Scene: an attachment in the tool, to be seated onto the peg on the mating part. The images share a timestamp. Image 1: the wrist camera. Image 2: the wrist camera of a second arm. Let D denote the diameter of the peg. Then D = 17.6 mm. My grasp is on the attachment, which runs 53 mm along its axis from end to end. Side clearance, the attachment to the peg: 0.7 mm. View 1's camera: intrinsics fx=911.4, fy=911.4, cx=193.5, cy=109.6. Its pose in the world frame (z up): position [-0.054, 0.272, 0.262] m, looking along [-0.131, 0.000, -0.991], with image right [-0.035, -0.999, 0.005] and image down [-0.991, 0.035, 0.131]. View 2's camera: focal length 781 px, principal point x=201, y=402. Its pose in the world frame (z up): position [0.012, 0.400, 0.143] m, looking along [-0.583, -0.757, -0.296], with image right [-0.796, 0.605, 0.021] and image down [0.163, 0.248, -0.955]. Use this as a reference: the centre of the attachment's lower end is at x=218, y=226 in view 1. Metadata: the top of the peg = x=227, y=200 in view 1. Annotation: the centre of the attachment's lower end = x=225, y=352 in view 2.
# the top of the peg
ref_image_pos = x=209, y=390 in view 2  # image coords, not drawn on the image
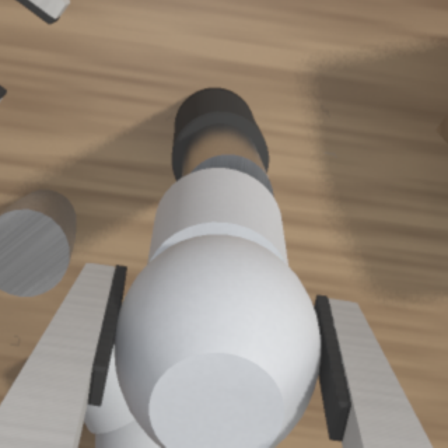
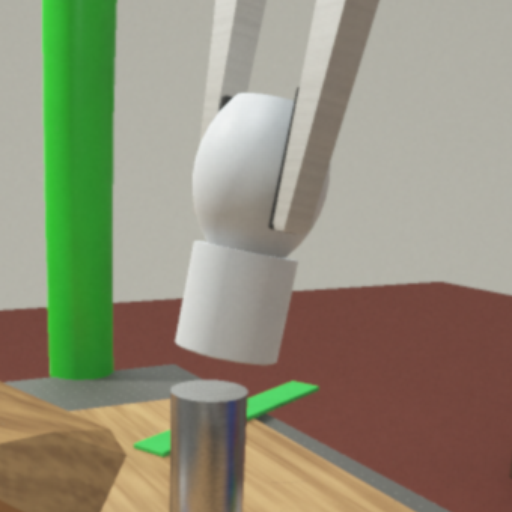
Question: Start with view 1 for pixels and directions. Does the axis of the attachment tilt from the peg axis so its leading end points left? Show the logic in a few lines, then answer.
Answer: Leading end at x=218, y=226
50 mm back along its center line: x=216, y=395
If it were straight, that would be at x=230, y=329
The difference has a component of 13.2 px left
At about 7.87 px/mm, that's 13.2 / 7.87 = 1.7 mm
Its rear end leans asin(1.7 / 50) = 2° that way, so its leading end points right
=> No

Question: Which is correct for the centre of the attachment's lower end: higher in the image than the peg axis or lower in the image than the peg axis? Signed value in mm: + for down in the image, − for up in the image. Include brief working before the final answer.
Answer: Leading end at x=218, y=226, peg at x=227, y=200
Gap along the axis ≈ 9.0 mm
Pushed straight on, it lands at x=216, y=214
Its miss has a component of 14.5 px down in the image
Scale that way ≈ 5.15 px/mm
Offset = 14.5 / 5.15 = 2.8 mm
=> 2.8

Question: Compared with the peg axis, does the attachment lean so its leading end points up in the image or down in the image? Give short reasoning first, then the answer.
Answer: Leading end at x=218, y=226
50 mm back along its center line: x=216, y=395
If it were straight, that would be at x=230, y=329
The difference has a component of 68.7 px down in the image
At about 7.52 px/mm, that's 68.7 / 7.52 = 9.1 mm
Its rear end leans asin(9.1 / 50) = 10° that way, so its leading end points up in the image
=> Up
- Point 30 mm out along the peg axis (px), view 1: x=235, y=243
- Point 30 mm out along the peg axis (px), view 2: x=212, y=256
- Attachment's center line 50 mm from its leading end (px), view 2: x=272, y=120
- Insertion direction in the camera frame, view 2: [-0.02, 0.95, 0.30]
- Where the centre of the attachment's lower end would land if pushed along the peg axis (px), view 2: x=224, y=390

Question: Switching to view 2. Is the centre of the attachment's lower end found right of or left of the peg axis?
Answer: Right

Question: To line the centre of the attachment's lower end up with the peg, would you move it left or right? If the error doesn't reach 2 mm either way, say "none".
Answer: Left
